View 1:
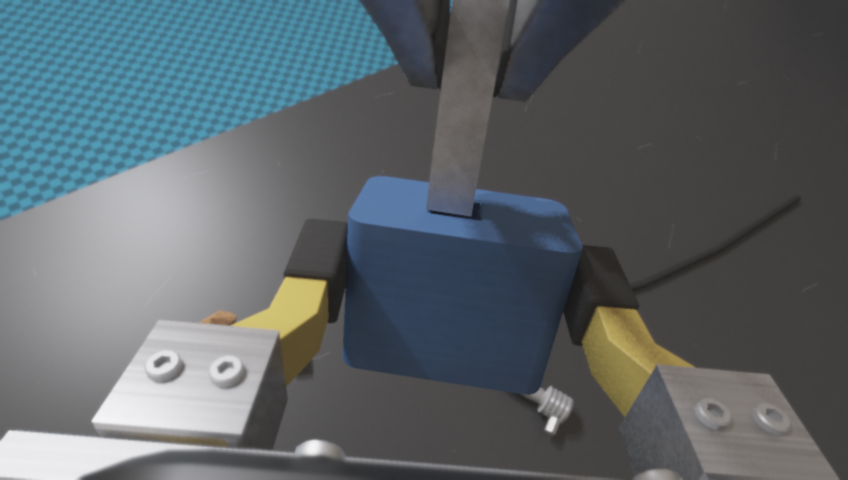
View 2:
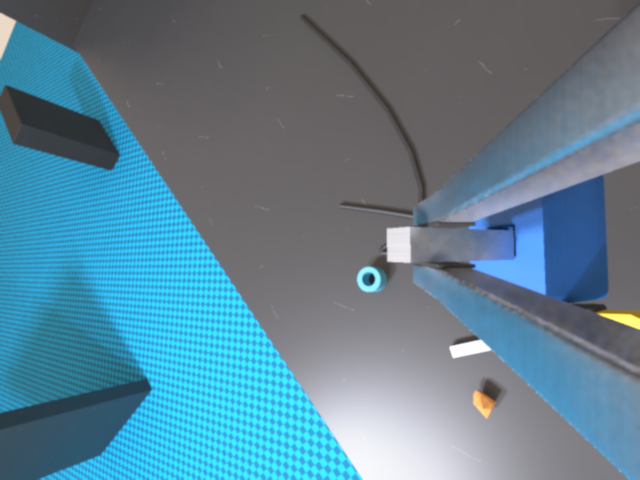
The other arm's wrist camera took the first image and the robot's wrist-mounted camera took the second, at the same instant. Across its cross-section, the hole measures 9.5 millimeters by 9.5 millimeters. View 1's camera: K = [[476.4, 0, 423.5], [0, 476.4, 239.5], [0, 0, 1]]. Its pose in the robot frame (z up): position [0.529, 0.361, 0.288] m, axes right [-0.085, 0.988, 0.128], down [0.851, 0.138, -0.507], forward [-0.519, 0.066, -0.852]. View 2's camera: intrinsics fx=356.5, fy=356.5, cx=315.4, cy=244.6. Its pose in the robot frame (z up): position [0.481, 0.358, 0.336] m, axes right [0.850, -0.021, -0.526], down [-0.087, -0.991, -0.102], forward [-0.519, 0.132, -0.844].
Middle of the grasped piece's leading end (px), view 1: (450,203)
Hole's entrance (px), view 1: (457,207)
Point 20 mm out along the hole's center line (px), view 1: (472,107)
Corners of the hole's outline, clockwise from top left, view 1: (435,195), (480,201), (480,219), (432,213)
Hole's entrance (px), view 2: (500,240)
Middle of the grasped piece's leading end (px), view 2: (500,245)
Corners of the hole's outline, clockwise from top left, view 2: (486,226), (514,224), (515,255), (487,255)
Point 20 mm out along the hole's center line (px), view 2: (455,240)
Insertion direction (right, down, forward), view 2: [0.89, 0.00, 0.46]
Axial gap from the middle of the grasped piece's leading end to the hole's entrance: 0.6 mm
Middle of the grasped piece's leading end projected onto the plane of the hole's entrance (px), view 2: (501,245)
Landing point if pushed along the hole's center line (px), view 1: (449,206)

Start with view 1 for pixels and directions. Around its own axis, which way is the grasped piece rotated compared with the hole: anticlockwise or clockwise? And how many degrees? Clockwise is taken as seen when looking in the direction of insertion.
Clockwise, 1°

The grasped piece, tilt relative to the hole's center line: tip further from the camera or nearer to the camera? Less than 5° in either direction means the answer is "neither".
neither

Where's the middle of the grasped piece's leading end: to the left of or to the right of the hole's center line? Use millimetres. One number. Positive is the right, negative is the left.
-1.5

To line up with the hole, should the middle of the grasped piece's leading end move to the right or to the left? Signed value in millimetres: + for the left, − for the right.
-1.5
